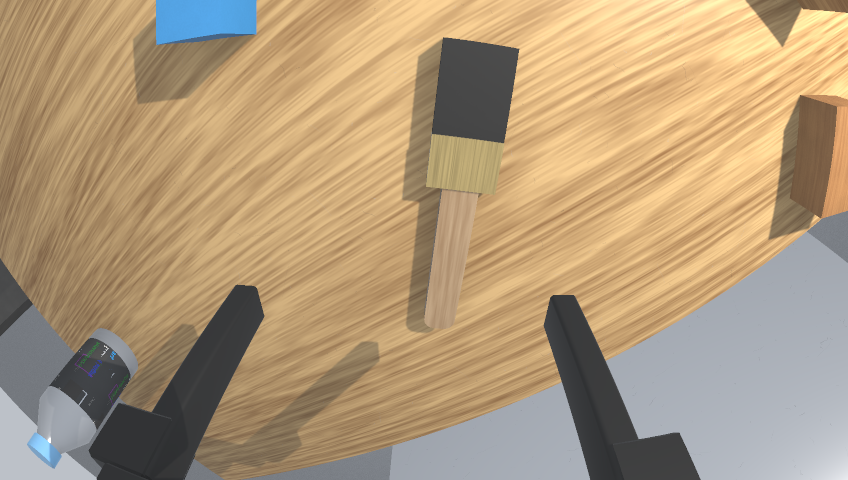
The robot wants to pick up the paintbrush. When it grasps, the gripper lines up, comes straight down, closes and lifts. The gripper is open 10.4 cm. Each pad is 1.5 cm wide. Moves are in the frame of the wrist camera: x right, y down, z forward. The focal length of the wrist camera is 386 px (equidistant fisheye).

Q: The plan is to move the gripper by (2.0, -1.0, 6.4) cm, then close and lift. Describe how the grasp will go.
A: The fingers miss it, and close on air.

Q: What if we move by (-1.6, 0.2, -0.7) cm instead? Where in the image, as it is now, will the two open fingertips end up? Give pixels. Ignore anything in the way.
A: (217, 307) and (507, 321)

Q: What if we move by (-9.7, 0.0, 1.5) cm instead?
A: (111, 284) and (290, 302)

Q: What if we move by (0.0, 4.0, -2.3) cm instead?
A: (246, 425) and (557, 440)

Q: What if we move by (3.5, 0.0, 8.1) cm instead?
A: (379, 280) and (560, 283)

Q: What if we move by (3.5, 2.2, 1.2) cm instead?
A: (360, 351) and (611, 350)

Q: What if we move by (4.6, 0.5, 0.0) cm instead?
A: (382, 319) and (650, 317)

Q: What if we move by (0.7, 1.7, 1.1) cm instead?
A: (290, 338) and (551, 345)

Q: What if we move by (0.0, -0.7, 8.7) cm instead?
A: (321, 266) and (499, 271)
